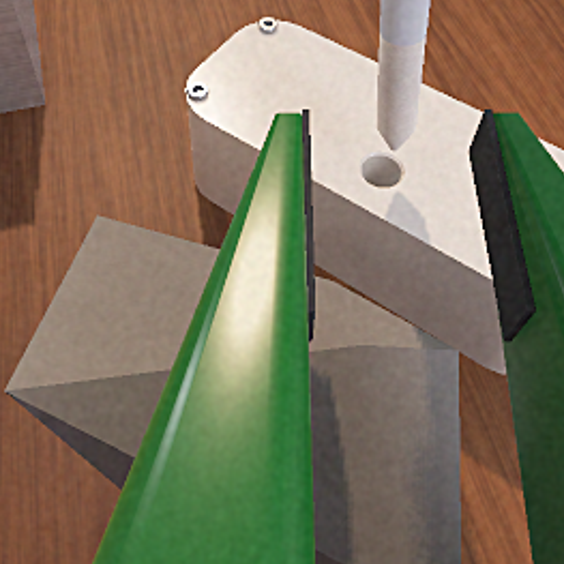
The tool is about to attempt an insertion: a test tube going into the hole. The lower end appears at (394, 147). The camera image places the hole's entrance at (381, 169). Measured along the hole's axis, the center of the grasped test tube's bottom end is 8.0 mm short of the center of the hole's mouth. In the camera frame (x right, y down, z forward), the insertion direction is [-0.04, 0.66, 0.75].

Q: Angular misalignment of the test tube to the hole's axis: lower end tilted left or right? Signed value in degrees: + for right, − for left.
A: 6
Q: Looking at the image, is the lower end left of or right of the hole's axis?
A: right
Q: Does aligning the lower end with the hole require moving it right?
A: no
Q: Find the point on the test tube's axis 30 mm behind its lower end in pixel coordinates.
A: (402, 40)
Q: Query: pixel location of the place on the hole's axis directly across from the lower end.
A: (387, 146)
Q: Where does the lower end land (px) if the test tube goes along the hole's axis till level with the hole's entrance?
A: (388, 170)
